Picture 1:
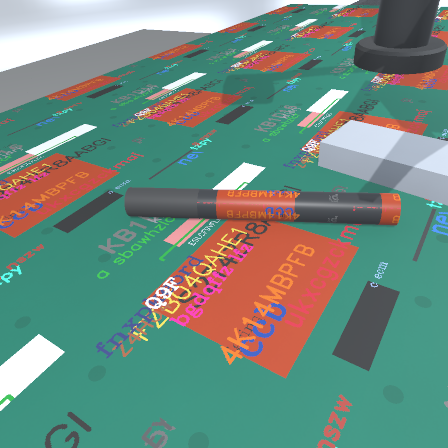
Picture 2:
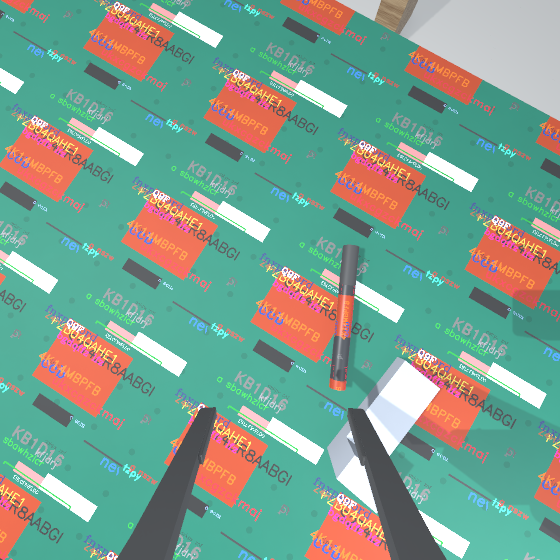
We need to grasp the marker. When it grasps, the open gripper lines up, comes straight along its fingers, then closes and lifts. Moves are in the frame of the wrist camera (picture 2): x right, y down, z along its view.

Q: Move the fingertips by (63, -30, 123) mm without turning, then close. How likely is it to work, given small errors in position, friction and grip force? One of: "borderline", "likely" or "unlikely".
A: borderline

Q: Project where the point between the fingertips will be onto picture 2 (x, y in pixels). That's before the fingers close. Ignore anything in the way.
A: (345, 316)

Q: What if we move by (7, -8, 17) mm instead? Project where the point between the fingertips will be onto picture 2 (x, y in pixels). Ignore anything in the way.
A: (293, 381)

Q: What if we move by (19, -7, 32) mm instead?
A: (311, 374)

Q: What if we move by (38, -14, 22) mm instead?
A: (346, 369)

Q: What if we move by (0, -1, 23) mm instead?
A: (281, 389)

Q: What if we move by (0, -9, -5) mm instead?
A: (281, 397)

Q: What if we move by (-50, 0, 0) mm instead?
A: (183, 411)

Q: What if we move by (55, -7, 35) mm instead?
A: (367, 372)

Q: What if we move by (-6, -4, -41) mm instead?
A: (264, 461)
